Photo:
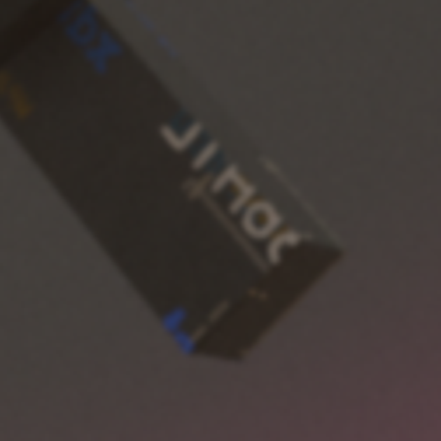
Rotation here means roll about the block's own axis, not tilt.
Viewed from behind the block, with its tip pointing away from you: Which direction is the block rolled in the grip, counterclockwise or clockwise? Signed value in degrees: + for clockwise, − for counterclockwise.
16
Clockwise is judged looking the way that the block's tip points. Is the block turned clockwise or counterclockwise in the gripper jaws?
clockwise
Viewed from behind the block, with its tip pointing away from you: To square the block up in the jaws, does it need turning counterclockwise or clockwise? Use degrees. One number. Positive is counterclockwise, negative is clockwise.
16
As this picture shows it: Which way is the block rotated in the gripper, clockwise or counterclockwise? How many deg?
counterclockwise, 16 degrees
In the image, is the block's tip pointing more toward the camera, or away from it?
toward
